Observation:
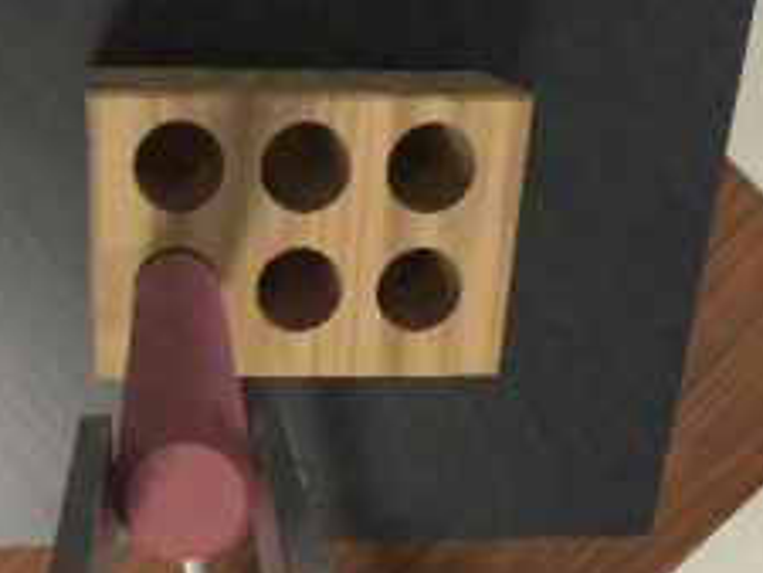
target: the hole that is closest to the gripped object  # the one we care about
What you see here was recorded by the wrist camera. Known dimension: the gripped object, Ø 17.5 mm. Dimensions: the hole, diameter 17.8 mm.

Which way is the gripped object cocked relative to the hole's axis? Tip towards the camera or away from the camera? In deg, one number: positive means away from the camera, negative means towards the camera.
4
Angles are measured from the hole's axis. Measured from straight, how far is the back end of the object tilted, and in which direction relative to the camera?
4°, toward the camera
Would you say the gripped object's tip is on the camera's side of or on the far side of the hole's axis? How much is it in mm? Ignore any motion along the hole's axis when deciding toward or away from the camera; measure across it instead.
Camera's side, 0.2 mm
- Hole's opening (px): (177, 290)
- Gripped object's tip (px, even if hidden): (177, 294)
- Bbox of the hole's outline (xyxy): [133, 247, 221, 332]
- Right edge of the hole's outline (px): (220, 282)
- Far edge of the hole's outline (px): (184, 332)
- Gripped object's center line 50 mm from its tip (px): (180, 368)
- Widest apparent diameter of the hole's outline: 88 px
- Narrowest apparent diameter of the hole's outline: 84 px
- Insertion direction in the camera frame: [-0.07, -0.41, 0.91]
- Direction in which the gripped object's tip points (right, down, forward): [-0.02, -0.35, 0.94]
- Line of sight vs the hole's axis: 17 degrees
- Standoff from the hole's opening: 2.9 mm
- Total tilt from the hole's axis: 4 degrees
